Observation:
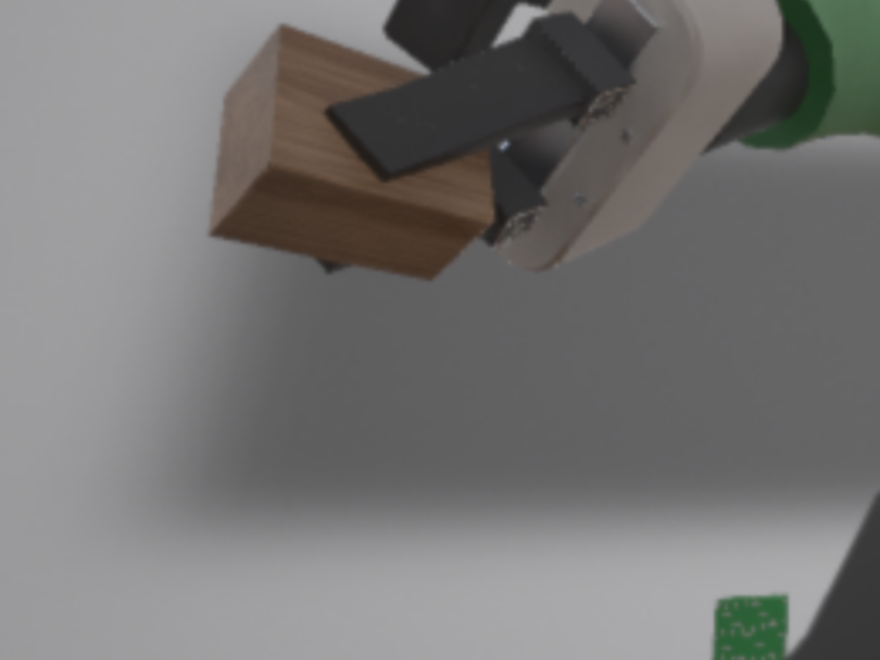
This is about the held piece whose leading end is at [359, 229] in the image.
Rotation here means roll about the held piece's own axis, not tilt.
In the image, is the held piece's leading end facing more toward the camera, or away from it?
Toward
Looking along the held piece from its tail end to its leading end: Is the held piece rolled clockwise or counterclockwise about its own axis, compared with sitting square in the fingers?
Counterclockwise
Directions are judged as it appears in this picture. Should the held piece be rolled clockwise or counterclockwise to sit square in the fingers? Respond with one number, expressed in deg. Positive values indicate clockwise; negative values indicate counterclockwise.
-8
